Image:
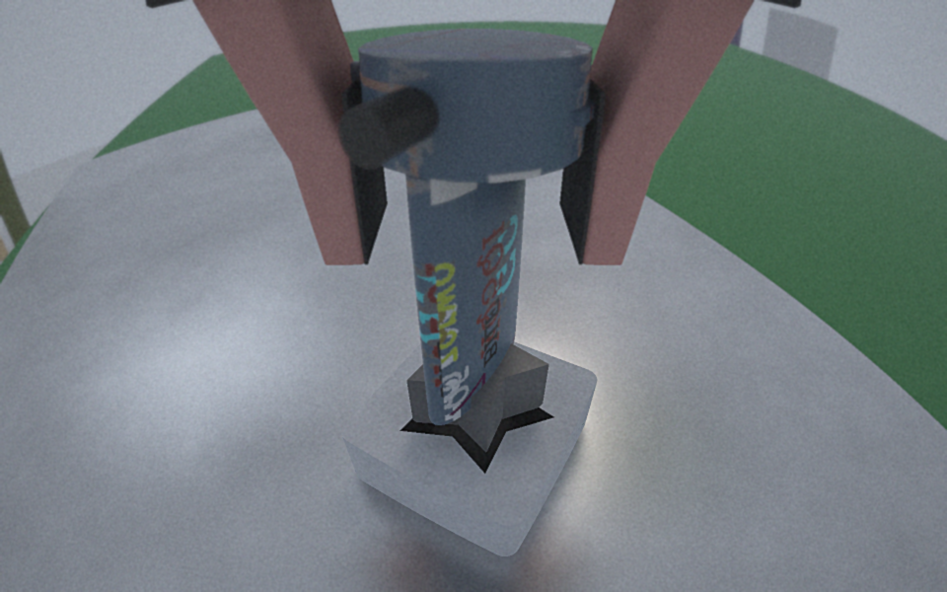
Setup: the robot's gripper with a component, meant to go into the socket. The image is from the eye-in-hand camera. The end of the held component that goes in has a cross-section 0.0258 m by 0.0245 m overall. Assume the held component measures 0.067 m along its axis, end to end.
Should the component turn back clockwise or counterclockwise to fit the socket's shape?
clockwise
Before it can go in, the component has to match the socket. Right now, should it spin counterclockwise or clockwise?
clockwise
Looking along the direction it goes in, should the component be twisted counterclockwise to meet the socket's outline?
No.
